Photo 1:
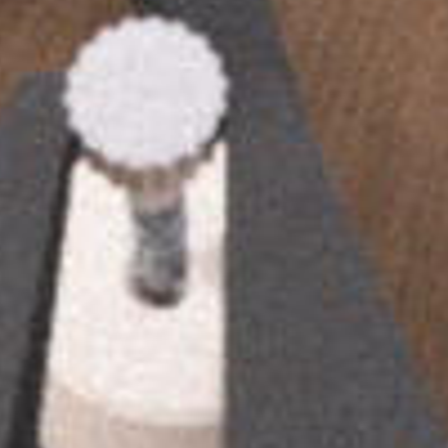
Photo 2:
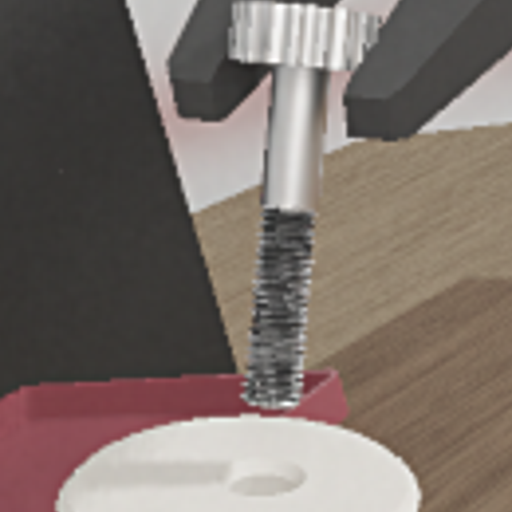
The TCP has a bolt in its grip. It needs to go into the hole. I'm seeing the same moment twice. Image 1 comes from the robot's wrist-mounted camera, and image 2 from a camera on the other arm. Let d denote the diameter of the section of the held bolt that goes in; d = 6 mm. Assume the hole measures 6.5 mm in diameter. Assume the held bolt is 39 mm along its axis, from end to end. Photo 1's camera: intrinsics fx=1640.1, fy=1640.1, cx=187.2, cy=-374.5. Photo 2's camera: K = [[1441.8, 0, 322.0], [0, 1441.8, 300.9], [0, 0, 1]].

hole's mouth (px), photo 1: (162, 276)
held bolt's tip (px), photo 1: (162, 261)
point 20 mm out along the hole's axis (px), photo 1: (162, 165)
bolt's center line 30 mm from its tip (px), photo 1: (150, 135)
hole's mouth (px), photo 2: (261, 476)
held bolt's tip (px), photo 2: (271, 401)
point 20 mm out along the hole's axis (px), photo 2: (257, 287)
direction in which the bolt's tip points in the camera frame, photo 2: [-0.10, 0.98, 0.14]
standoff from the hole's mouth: 7.1 mm
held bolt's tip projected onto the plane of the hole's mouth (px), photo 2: (272, 466)
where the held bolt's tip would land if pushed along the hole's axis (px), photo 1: (162, 299)
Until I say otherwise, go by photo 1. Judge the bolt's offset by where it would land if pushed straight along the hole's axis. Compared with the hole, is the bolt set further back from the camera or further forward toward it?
Further forward
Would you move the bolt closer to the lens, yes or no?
No
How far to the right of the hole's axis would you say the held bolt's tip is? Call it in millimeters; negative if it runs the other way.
0.0
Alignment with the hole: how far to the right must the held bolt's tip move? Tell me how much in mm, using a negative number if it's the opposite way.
0.0
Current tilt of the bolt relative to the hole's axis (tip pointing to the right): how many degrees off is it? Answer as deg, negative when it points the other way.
2
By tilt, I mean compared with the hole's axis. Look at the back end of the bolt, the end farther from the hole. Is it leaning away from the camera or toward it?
Toward it
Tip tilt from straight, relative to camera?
11° away from the camera.
